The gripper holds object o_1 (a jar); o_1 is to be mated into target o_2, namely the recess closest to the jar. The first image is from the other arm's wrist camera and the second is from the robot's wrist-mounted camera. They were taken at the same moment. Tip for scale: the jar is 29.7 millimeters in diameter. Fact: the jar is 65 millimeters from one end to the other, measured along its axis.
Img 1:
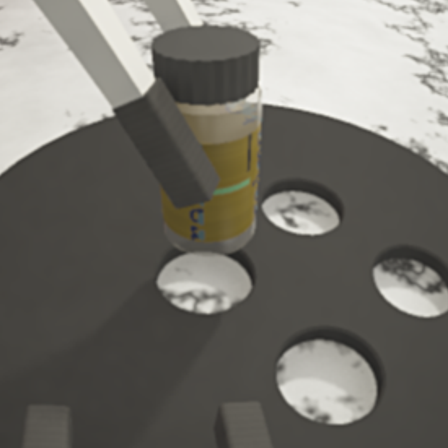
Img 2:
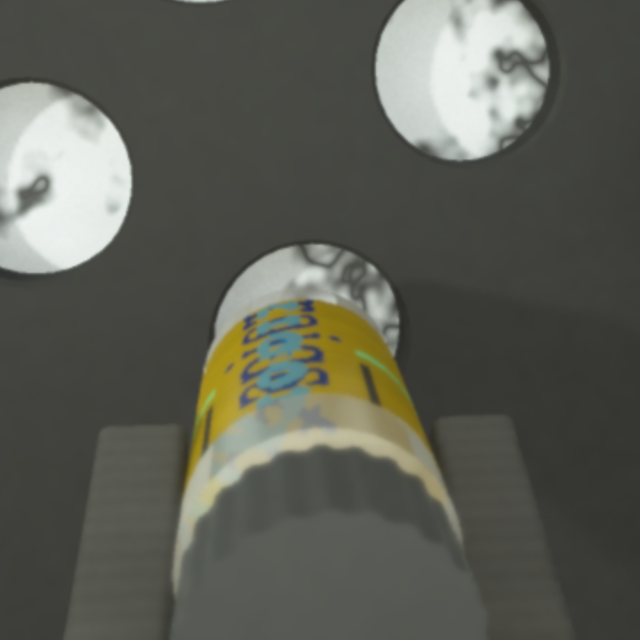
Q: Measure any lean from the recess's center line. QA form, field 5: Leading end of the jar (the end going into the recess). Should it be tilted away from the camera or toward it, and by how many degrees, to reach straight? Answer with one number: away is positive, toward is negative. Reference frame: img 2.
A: 3°

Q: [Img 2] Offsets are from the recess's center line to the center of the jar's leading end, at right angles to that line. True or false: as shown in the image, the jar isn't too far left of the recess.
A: False

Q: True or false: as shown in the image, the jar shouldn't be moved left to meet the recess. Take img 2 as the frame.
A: True

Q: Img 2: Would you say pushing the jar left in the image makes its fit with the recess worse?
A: Yes
